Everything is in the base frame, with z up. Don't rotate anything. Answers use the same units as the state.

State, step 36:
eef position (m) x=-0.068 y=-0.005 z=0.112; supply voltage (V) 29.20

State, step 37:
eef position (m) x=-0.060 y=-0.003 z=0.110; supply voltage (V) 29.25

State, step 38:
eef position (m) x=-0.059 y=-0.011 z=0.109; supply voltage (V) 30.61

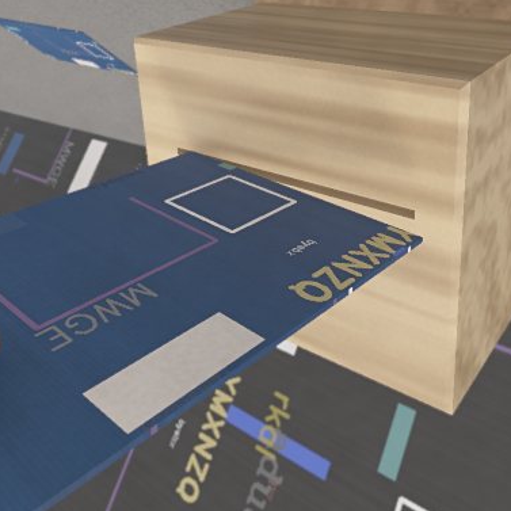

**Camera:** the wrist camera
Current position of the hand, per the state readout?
x=-0.059 y=-0.011 z=0.109
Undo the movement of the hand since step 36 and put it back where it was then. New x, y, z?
x=-0.068 y=-0.005 z=0.112
